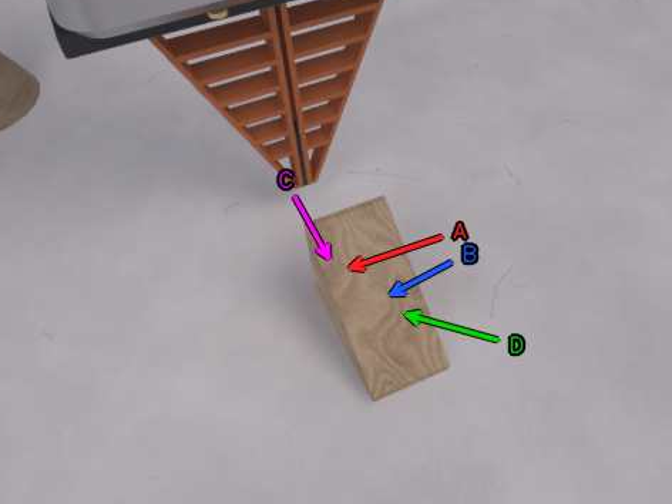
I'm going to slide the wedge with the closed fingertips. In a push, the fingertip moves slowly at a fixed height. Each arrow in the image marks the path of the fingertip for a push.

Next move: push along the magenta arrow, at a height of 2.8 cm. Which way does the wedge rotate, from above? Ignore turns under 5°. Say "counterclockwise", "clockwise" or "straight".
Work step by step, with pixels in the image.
The push goes from (295, 197) to (328, 257).
In the image, it goes mostly down.
The center of mass is at (370, 293). Projected to the push's height, it's at (367, 259).
The push's line passes left of the center of mass.
Pushing down, left of the center of mass, turns it counterclockwise.
Answer: counterclockwise
